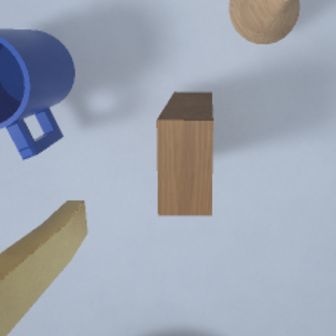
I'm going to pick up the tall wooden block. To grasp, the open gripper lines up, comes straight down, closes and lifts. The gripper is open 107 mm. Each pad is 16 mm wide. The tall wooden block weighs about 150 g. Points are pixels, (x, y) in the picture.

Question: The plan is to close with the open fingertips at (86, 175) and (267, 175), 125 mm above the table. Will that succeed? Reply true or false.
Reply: false
